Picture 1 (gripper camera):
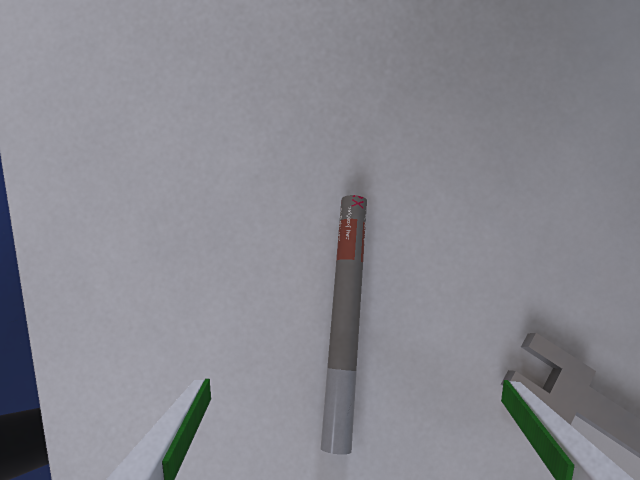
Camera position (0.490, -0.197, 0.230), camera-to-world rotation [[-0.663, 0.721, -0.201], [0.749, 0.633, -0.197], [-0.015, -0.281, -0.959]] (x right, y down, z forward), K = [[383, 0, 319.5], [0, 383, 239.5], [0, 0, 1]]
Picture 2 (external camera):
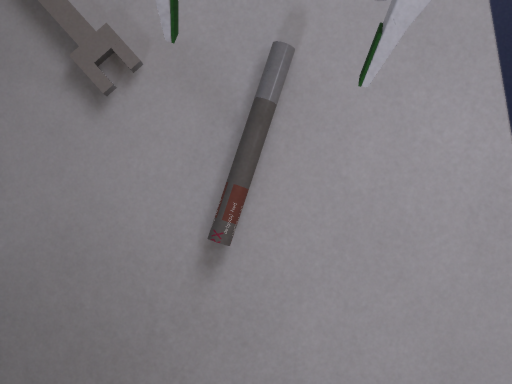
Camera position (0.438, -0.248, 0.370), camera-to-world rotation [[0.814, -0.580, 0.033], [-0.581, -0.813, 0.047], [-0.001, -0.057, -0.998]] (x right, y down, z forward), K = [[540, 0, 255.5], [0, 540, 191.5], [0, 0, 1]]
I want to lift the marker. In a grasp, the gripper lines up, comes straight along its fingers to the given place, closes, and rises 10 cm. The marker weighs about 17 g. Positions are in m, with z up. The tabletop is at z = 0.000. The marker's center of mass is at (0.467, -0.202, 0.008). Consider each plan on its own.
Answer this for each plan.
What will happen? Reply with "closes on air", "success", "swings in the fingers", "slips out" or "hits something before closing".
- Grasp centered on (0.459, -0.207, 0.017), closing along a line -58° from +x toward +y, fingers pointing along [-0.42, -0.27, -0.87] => slips out
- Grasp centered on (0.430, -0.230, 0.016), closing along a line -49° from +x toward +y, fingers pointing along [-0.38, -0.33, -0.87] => slips out
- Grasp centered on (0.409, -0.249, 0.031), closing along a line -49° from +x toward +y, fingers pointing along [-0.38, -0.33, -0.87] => closes on air
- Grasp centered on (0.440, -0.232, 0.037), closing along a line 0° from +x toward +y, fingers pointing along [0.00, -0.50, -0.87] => closes on air
